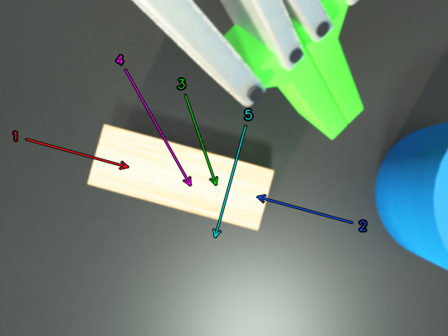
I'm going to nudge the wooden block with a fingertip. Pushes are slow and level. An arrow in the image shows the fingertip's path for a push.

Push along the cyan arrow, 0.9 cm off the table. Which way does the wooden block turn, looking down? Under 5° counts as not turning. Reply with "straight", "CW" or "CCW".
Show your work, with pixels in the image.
The push goes from [245, 126] to [215, 236].
In the image, it goes mostly down.
The center of mass is at [185, 177].
The push's line passes right of the center of mass.
Pushing down, right of the center of mass, turns it clockwise.
Answer: CW
